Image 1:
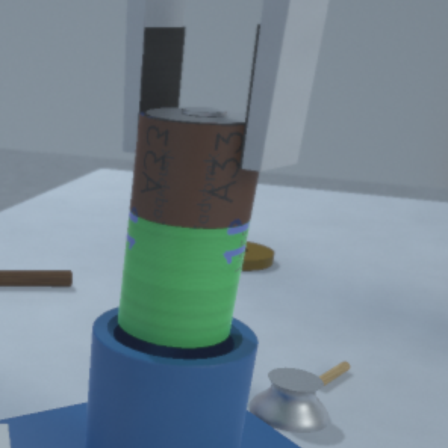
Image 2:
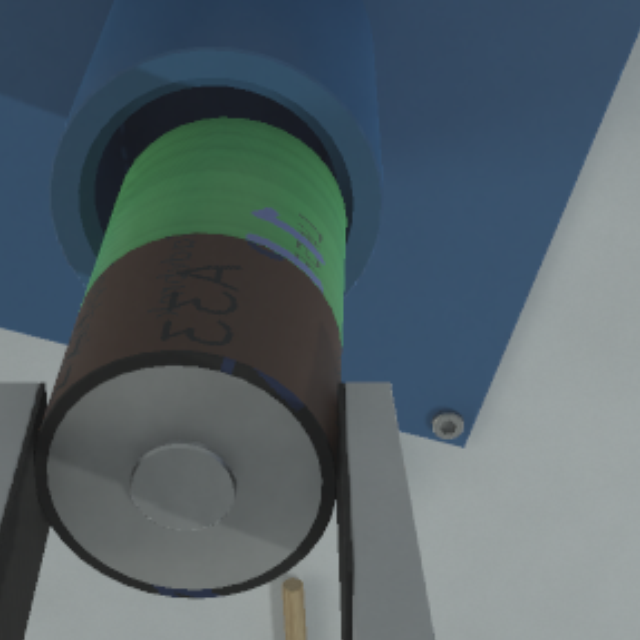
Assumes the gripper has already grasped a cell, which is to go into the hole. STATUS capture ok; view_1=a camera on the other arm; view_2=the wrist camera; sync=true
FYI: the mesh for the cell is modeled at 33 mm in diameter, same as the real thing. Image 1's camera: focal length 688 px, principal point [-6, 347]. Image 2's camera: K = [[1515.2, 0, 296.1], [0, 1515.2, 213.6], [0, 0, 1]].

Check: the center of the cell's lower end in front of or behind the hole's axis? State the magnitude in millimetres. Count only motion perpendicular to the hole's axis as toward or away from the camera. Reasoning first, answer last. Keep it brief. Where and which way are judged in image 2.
Image 2: tip at [231, 222], hole at [215, 205]
Image 1: tip at [172, 324], hole at [173, 330]
Let g be the gap along the axis, d the offset away from image 2's camera, and s the offset to the right in image 2
s ≈ 2.5 mm
In image 2 it looks 1.9 mm out along the axis: 0.45 g + 0.89 d - 0.01 s = 1.9
In image 1 it looks 1.7 mm out along the axis: 0.92 g + 0.28 d + 0.27 s = 1.7
Solving: g = 0.5 mm, d = 1.9 mm
Answer: behind, 1.9 mm
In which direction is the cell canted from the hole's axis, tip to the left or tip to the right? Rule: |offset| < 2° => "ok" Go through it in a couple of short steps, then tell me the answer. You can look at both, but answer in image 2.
Tip at [231, 222]
50 mm back along its center line: [194, 423]
If it were straight, that would be at [205, 421]
The difference has a component of 10.3 px to the left
At about 8.78 px/mm, that's 10.3 / 8.78 = 1.2 mm
Its back end leans asin(1.2 / 50) = 1° that way, so its tip points to the right
Answer: ok
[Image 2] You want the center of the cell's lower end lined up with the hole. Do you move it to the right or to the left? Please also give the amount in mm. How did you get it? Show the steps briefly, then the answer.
Tip at [231, 222], hole at [215, 205]
Gap along the axis ≈ 0.5 mm
Pushed straight in, it lands at [231, 220]
Its miss has a component of 17.8 px to the right
Scale that way ≈ 6.98 px/mm
Offset = 17.8 / 6.98 = 2.6 mm
Answer: left, 2.6 mm
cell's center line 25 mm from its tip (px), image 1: [184, 245]
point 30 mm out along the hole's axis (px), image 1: [185, 233]
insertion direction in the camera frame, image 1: [0.00, 0.91, 0.42]
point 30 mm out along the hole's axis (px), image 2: [199, 312]
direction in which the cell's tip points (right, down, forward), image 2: [0.05, -0.45, 0.89]
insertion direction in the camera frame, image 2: [0.02, -0.45, 0.89]
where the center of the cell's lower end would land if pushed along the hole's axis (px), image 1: [172, 326]
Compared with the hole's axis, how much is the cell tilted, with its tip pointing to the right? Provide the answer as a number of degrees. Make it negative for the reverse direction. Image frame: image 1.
-1
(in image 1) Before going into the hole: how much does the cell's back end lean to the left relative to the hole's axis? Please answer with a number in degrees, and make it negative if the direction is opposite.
-1
